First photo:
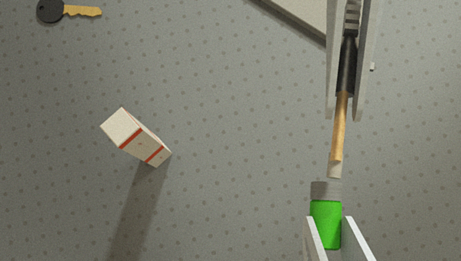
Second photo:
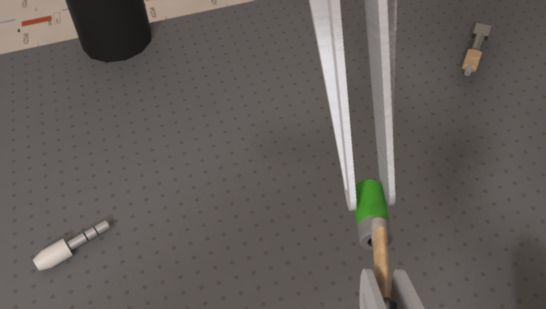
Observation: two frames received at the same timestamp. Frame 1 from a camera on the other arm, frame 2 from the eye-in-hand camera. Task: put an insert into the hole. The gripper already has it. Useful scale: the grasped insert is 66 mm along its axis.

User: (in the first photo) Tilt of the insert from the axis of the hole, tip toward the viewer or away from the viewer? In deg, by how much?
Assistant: Toward, 3 degrees

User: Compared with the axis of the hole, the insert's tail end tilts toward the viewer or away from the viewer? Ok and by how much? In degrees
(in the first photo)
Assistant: Away, 3 degrees
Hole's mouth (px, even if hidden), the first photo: (326,182)
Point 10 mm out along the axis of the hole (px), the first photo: (327,155)
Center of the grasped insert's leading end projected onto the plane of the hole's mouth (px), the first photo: (333,180)
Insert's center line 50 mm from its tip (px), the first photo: (348,41)
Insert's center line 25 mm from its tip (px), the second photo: (383,291)
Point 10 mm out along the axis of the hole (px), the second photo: (380,266)

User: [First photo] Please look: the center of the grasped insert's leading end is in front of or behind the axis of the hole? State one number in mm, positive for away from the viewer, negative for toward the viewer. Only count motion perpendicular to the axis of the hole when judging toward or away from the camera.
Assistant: -12.9

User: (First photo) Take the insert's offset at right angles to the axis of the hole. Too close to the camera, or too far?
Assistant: Too close.
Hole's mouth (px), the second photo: (376,241)

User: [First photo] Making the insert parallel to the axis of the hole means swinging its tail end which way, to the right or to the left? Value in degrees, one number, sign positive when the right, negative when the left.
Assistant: -5
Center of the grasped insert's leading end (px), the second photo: (378,221)
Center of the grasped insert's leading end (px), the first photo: (333,178)
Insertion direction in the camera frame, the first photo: [-0.06, 0.99, -0.15]
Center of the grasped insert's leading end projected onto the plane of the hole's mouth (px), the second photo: (377,219)
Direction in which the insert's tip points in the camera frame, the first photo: [-0.15, 0.97, -0.19]

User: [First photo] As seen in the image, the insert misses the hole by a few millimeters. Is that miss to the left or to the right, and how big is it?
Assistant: To the right, 2.4 mm

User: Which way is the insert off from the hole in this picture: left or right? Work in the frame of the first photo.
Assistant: right

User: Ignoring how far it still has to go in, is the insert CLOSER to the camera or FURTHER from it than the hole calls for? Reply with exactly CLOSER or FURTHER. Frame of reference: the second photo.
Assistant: CLOSER

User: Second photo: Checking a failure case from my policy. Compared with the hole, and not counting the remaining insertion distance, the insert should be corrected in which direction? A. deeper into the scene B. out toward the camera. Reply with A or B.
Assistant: A
